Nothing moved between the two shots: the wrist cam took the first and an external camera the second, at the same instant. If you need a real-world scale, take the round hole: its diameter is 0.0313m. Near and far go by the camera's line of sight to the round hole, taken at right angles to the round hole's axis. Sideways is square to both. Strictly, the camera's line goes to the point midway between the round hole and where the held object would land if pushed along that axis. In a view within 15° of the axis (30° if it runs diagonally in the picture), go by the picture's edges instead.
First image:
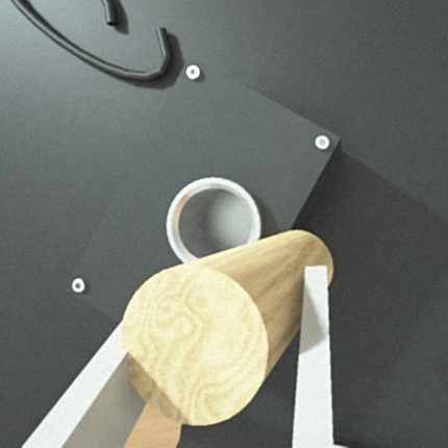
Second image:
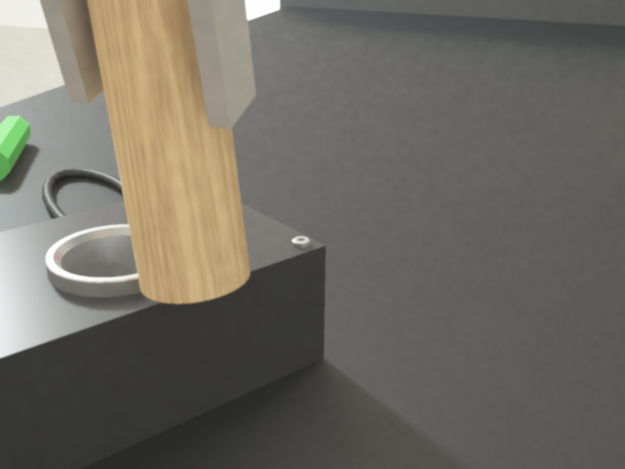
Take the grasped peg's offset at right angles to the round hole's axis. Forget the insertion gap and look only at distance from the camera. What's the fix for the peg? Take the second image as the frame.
Move it away from the camera.
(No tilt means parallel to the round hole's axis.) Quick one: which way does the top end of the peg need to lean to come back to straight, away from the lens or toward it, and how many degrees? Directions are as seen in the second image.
Toward the lens, 3.6°
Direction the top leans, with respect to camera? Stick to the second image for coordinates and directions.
Away from the camera.
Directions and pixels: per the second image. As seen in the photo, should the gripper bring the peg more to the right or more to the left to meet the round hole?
It should bring it more to the left.
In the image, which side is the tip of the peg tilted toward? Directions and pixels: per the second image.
Right
